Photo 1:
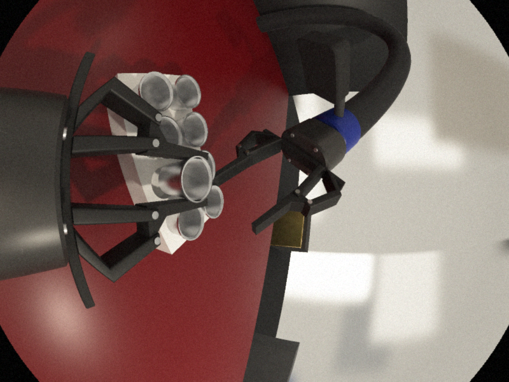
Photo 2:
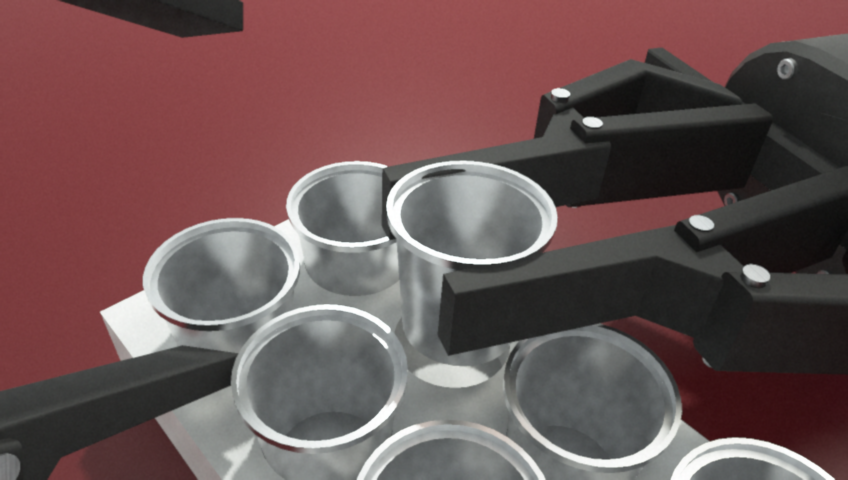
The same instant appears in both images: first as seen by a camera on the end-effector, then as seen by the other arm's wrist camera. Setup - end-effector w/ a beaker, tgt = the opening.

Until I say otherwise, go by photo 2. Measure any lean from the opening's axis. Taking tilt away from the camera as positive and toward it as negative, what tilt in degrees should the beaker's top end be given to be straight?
-3°
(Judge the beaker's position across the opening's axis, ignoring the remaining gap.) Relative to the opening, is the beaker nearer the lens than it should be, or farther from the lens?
Nearer
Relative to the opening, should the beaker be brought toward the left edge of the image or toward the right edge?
It should be brought toward the left edge.
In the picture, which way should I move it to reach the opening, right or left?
left
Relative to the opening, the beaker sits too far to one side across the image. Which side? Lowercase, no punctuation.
right
